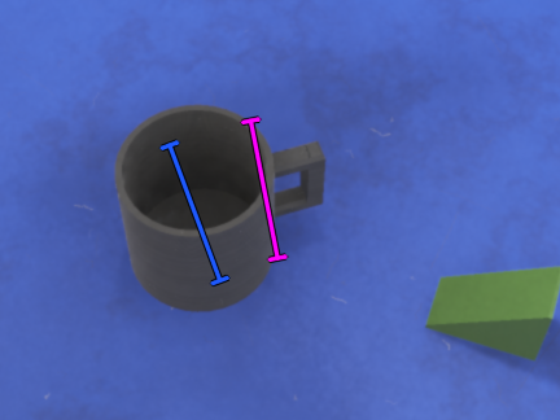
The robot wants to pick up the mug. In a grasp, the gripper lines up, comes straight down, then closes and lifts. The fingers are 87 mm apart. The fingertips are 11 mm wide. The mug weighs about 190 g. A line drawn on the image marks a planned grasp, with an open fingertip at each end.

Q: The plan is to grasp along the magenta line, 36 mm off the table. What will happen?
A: It's held firmly, and lifts cleanly.
